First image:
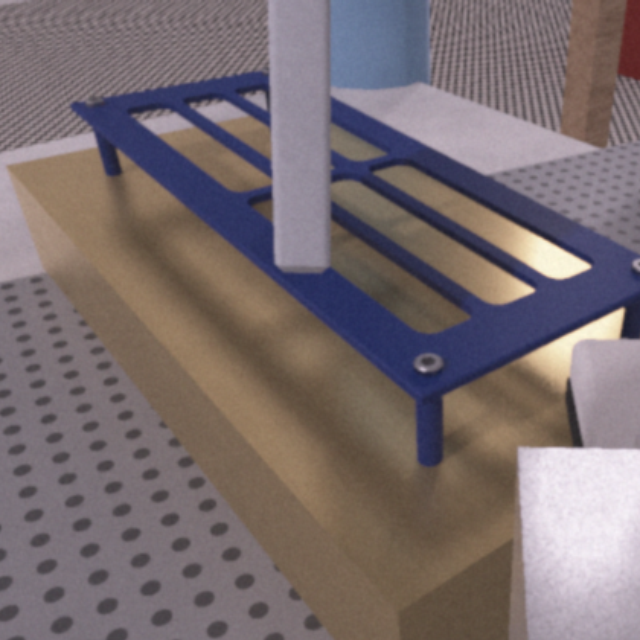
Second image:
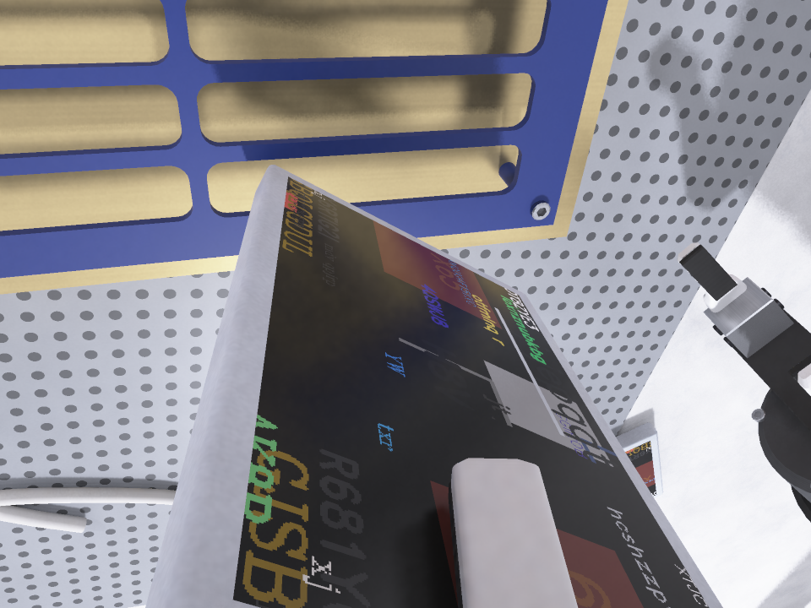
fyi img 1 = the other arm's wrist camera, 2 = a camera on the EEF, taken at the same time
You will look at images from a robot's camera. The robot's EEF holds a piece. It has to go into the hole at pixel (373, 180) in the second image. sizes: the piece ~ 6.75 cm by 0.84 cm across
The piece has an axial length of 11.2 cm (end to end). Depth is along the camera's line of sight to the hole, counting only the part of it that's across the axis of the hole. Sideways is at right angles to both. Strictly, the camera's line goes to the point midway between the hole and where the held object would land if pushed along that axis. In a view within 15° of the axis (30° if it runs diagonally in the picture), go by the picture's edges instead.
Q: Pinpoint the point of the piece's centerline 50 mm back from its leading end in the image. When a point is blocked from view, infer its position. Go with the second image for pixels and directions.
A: (432, 363)
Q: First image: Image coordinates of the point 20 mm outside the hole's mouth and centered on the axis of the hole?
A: (341, 160)
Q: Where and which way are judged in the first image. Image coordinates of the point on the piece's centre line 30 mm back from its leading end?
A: (301, 61)
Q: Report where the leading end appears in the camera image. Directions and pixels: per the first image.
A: (303, 227)
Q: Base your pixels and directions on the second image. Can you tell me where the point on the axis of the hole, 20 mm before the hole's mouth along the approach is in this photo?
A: (396, 226)
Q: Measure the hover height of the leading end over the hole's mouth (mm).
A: 10.4 mm
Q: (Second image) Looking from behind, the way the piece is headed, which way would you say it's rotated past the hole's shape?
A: Clockwise.
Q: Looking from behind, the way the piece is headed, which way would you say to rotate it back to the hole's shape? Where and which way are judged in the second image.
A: Counterclockwise.
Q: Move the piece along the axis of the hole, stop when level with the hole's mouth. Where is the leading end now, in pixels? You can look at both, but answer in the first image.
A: (309, 274)
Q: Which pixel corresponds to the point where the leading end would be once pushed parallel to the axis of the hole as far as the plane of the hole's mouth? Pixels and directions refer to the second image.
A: (387, 223)
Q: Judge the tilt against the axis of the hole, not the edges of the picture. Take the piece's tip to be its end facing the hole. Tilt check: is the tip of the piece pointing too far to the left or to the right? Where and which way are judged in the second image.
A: right
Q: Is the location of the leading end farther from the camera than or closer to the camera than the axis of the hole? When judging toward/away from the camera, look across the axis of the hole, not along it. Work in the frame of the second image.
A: farther
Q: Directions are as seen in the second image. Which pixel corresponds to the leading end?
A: (398, 247)
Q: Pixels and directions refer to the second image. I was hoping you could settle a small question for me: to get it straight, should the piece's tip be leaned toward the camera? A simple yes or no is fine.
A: Yes
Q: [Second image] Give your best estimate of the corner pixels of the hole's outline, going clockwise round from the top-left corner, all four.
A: (204, 163), (524, 144), (514, 194), (211, 218)
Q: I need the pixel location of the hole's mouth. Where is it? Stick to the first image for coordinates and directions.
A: (348, 250)
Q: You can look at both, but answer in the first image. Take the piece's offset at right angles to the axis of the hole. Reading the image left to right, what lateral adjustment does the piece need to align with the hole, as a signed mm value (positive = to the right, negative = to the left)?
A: +8.5 mm
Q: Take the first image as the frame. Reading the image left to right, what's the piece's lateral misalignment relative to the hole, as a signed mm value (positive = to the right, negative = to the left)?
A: -8.5 mm
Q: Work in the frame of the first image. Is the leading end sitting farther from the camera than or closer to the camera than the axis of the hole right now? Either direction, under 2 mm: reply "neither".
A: closer
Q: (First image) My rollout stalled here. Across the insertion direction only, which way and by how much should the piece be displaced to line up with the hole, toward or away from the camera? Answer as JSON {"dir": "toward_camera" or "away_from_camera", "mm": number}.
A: {"dir": "away_from_camera", "mm": 9.0}
